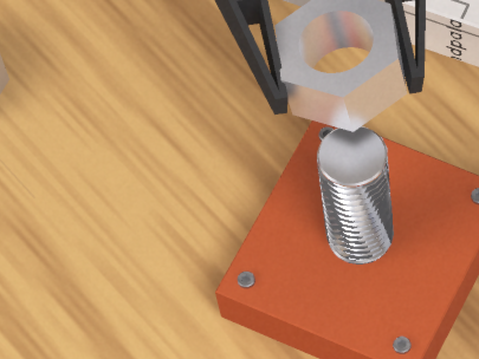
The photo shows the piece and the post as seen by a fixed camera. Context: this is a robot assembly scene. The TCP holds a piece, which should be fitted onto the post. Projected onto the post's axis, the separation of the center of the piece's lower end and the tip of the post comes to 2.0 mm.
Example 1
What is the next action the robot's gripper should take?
Swing the piece's upper end 6° right and 4° closer to the camera, pivoting on its bottom. Move the piece 18.4 mm closer to the camera. Then push it straight on.
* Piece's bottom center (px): (346, 77)
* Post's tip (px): (352, 154)
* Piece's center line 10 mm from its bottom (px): (338, 51)
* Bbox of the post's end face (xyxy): [319, 125, 385, 183]
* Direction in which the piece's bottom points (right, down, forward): [0.15, 0.46, 0.87]
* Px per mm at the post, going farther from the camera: 4.0
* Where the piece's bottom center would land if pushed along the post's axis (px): (346, 82)
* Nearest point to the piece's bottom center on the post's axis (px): (351, 149)
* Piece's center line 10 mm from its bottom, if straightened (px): (344, 53)
